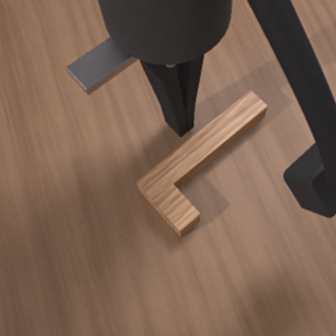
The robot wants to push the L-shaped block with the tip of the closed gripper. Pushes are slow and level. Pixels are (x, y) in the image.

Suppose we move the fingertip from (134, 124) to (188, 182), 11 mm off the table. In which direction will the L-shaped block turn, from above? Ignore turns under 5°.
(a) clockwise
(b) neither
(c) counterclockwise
c
